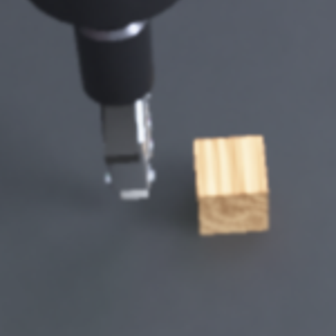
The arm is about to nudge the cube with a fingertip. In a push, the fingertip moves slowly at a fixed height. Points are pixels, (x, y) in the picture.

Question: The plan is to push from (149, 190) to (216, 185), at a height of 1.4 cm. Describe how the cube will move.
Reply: It slides along with almost no turn.
